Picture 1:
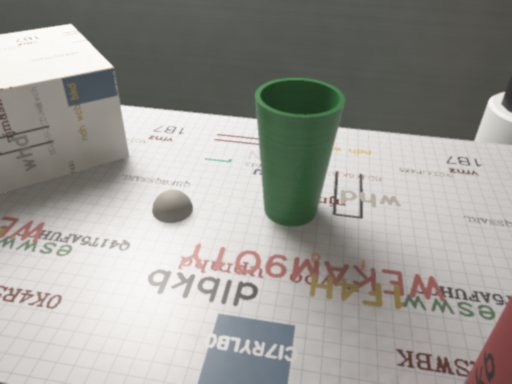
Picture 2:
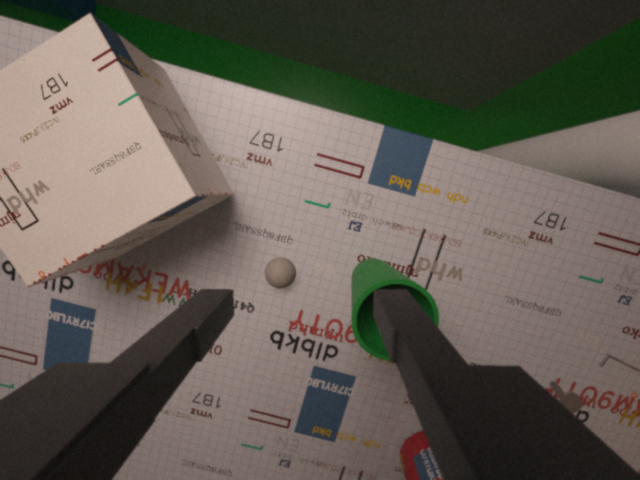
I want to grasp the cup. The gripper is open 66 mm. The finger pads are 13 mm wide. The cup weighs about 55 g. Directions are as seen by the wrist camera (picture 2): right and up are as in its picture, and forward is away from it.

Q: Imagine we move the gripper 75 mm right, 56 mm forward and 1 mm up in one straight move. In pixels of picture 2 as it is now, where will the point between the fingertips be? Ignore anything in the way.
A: [420, 282]

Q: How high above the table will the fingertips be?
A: 111 mm

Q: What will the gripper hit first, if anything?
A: Nothing

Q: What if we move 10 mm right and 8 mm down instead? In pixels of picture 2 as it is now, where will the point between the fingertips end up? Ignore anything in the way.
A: [324, 319]

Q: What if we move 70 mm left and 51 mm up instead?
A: [156, 193]
